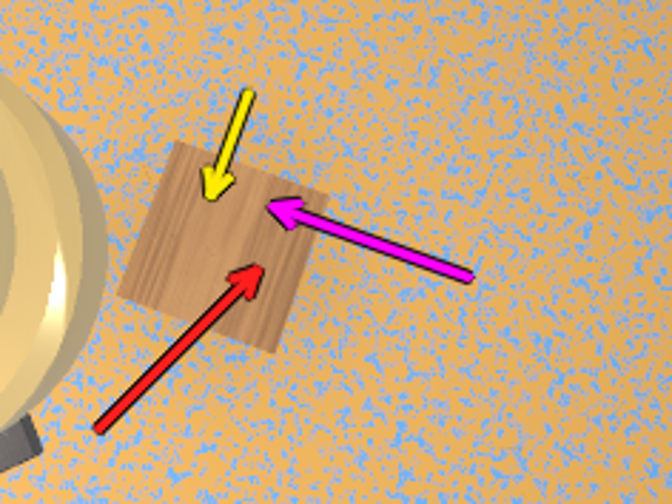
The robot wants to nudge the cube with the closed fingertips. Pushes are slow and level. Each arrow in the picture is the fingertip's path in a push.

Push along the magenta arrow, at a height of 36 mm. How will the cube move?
It slides, and turns counterclockwise by about 30° (seen from above).

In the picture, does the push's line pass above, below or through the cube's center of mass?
Above it

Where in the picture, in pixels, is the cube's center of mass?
(224, 248)

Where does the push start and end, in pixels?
From (468, 277) to (273, 206)
